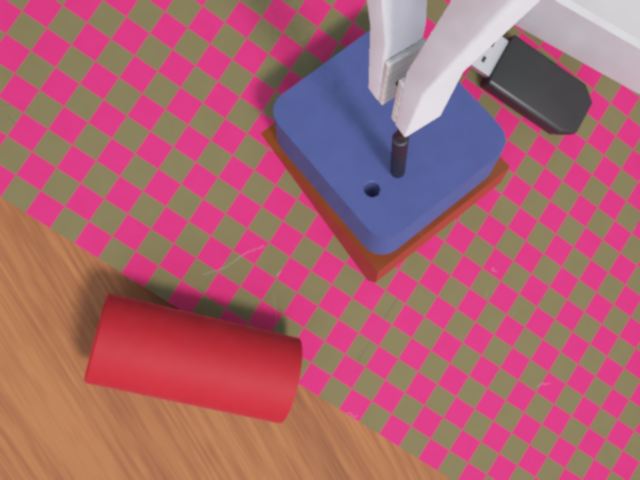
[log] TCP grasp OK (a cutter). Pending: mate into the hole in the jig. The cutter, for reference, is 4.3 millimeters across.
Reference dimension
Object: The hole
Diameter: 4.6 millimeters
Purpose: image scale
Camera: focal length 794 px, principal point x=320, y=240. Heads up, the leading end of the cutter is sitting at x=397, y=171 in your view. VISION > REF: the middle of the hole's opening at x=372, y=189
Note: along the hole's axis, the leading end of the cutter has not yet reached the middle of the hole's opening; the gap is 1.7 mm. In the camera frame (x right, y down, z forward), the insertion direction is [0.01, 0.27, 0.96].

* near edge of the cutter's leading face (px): x=396, y=177
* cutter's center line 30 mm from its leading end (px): x=400, y=136
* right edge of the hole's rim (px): x=379, y=190
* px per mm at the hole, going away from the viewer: 3.3
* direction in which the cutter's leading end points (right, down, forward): [0.07, 0.21, 0.97]
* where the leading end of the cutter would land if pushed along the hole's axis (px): x=397, y=173
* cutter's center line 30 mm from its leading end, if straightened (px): x=407, y=129

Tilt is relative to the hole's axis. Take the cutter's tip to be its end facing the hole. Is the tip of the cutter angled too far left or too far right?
Too far right

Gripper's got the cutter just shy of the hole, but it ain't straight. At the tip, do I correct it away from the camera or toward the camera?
Toward

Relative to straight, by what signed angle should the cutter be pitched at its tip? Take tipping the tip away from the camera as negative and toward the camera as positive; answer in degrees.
+4°

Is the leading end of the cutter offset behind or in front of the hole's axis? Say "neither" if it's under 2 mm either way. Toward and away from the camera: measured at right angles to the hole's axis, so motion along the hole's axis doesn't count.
behind

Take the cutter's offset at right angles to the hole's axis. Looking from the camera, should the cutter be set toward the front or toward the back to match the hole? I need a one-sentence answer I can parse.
It should be set toward the front.
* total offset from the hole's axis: 8.8 mm
